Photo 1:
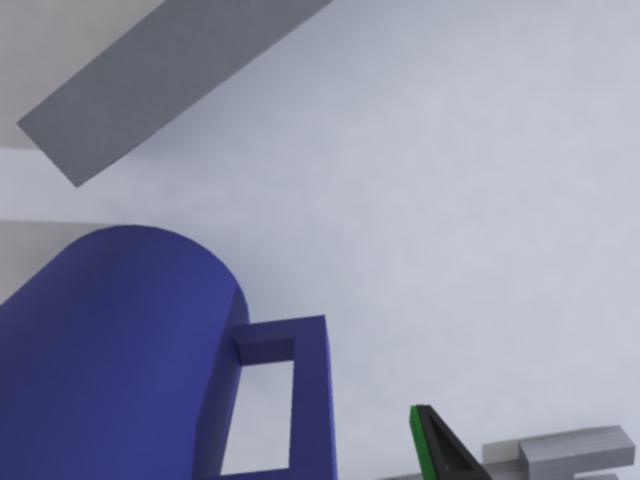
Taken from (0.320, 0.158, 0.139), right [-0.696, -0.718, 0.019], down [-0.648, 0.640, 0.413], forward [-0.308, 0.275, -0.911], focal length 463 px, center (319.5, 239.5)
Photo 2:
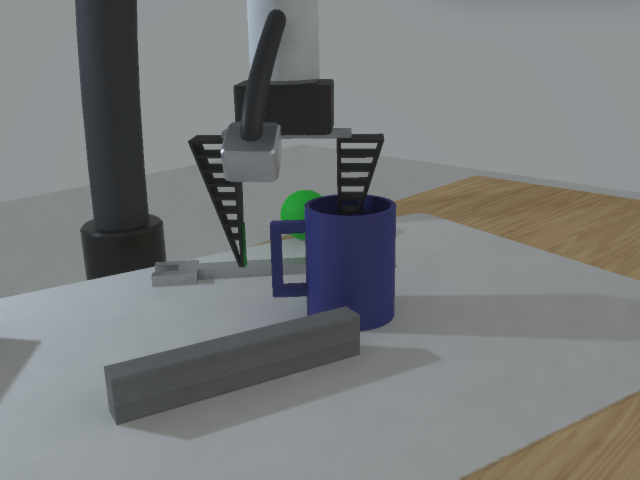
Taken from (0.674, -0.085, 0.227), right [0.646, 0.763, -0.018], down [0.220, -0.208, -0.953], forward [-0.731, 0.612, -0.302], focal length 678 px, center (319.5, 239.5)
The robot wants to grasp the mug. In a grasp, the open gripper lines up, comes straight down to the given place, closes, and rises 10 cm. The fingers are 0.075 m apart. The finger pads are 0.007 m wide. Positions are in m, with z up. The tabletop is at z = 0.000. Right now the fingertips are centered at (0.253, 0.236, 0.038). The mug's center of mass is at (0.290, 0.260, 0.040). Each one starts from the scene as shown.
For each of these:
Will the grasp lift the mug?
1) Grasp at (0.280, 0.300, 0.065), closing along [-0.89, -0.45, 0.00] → No.
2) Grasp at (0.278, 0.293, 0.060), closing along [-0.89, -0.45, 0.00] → No.
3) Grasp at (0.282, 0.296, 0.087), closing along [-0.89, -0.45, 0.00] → No.
